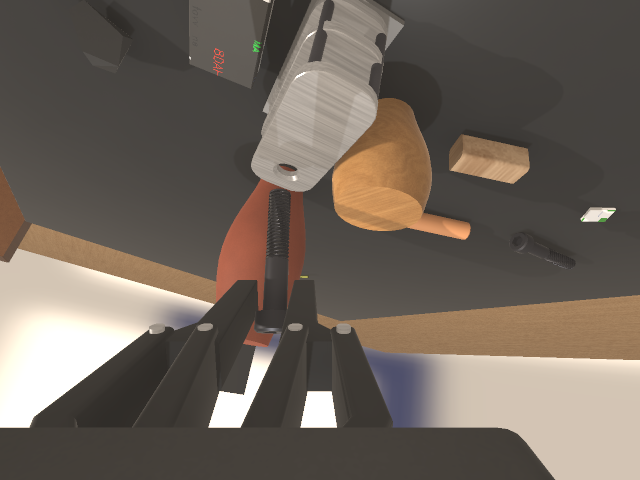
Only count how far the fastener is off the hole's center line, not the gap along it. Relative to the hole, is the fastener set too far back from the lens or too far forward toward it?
Too far forward toward the lens, 3.5 mm.
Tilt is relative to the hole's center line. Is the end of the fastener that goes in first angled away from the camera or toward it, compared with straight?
toward
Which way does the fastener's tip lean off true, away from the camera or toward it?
Toward
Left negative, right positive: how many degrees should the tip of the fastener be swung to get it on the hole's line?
11°
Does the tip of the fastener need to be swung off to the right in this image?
Yes.
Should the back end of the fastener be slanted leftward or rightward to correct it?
It should be slanted leftward.
